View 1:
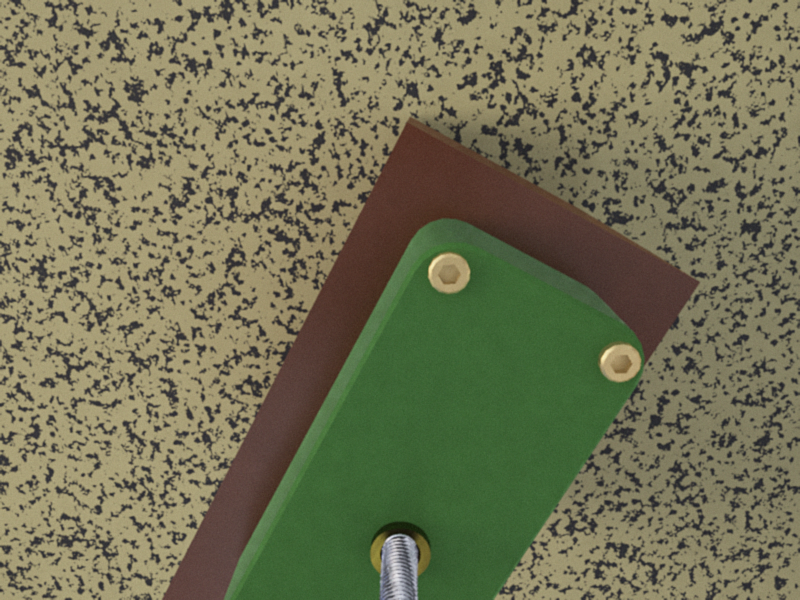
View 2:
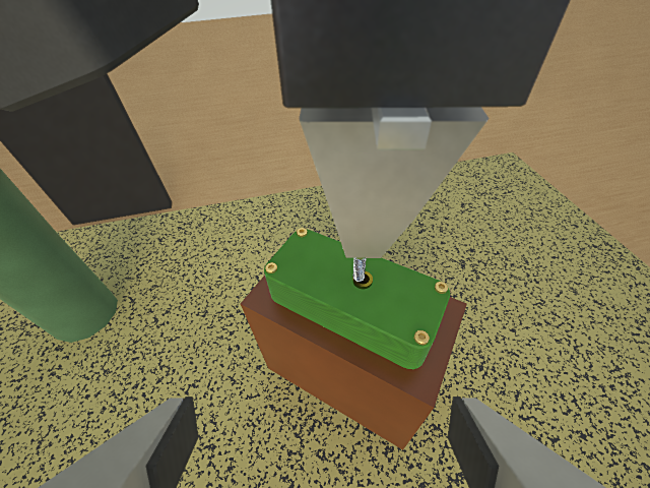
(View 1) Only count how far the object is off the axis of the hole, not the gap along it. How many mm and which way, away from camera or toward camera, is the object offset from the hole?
2.2 mm toward the camera.

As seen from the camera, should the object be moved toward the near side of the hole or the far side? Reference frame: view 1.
far

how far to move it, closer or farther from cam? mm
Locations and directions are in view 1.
farther, 2.2 mm
